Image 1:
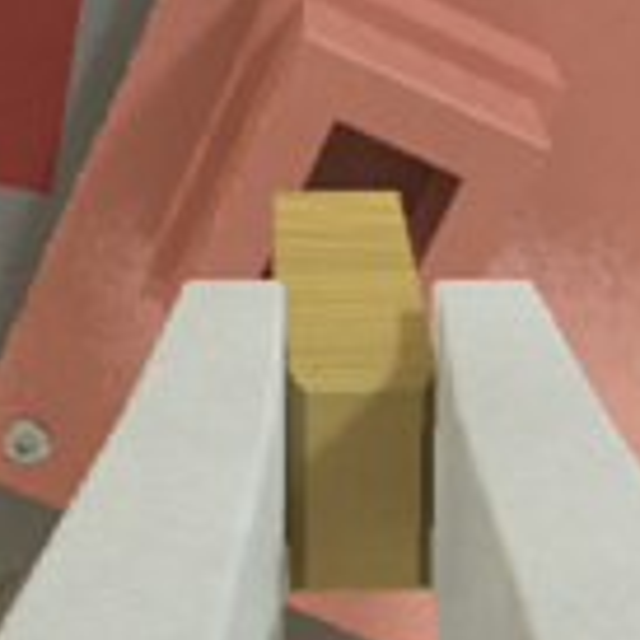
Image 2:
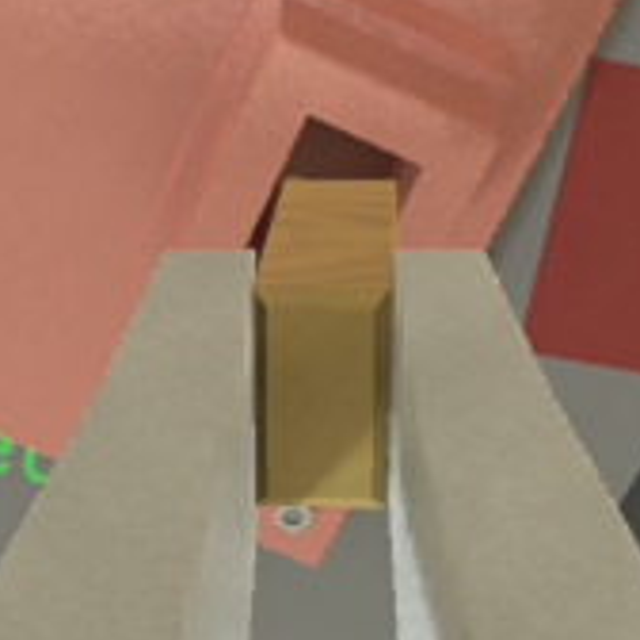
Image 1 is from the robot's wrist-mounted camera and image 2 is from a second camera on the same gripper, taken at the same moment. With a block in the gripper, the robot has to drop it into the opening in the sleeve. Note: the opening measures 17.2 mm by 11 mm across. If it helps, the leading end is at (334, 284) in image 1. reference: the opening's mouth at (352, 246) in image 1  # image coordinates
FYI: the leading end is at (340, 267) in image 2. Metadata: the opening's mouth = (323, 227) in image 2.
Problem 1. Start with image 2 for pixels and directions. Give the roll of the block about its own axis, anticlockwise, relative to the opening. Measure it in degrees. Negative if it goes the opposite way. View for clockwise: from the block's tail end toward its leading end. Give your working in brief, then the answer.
Across its leading end, its midline runs from (298, 267) to (382, 268)
Matched to the opening, that would run from (302, 249) to (378, 285)
So it's rolled about 25° anticlockwise
=> 25
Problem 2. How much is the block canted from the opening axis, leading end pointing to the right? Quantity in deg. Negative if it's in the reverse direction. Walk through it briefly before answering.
Leading end at (340, 267)
30 mm back along its center line: (322, 385)
If it were straight, that would be at (342, 421)
The difference has a component of 19.7 px to the left
At about 14.8 px/mm, that's 19.7 / 14.8 = 1.3 mm
Its tail end leans asin(1.3 / 30) = 2° that way, so its leading end points to the right
=> 2
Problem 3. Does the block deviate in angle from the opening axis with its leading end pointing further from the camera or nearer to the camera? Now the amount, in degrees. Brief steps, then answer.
If it were straight, the block would be seen about 20° from end-on
It's seen about 15° from end-on
Its tail end leans 20 - 15 = 5° nearer to the camera, so its leading end points further from the camera
=> Further, 5°
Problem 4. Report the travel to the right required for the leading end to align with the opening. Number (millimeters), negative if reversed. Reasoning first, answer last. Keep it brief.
Leading end at (340, 267), opening at (323, 227)
Gap along the axis ≈ 10.1 mm
Pushed straight in, it lands at (340, 227)
Its miss has a component of 16.6 px to the right
Scale that way ≈ 11.48 px/mm
Offset = 16.6 / 11.48 = 1.4 mm
=> -1.4
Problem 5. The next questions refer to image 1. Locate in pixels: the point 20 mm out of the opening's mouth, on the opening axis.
(356, 324)
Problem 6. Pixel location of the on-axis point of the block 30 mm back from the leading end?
(359, 462)
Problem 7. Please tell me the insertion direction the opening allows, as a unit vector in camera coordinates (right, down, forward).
[0.00, -0.36, 0.93]
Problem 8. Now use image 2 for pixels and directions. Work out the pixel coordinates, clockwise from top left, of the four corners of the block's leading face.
(298, 188), (384, 189), (381, 345), (298, 343)
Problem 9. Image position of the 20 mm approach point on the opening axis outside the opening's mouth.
(322, 312)
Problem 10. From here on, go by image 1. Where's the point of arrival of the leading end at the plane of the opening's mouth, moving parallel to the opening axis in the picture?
(333, 247)
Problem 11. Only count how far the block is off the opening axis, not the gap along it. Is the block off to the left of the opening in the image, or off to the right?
It's off to the left.
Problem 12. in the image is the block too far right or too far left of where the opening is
too far left
